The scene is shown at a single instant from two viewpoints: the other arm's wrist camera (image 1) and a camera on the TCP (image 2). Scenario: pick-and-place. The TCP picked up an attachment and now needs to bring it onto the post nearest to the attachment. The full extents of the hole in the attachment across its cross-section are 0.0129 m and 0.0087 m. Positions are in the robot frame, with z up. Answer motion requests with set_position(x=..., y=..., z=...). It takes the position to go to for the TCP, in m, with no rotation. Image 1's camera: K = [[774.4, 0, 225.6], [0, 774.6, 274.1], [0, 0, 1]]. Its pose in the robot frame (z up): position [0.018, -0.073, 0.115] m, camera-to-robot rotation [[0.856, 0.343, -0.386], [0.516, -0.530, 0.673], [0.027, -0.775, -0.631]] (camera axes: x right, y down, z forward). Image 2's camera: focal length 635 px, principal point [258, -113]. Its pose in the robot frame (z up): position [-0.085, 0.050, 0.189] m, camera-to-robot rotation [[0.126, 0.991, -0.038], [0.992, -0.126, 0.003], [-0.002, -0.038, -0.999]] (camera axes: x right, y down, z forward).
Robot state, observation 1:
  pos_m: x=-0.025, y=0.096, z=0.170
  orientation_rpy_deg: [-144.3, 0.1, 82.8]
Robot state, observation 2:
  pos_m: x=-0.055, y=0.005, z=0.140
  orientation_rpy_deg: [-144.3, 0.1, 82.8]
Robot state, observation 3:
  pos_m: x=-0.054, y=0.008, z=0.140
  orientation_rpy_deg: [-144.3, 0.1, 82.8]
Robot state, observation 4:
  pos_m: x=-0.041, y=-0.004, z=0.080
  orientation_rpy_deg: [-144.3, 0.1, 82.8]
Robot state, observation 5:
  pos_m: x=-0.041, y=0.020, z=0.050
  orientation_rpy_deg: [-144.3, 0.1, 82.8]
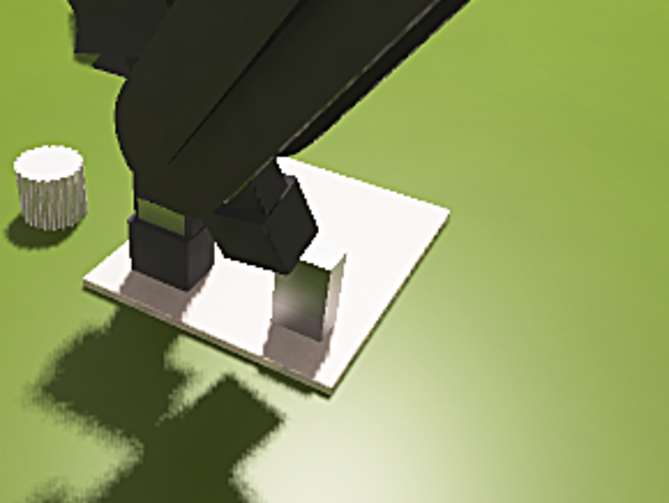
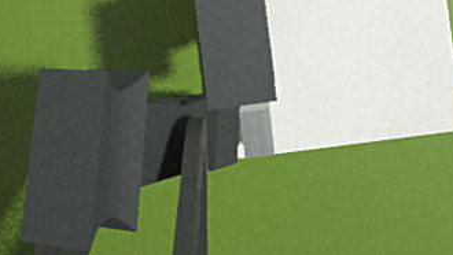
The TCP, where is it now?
x=-0.041, y=0.020, z=0.050
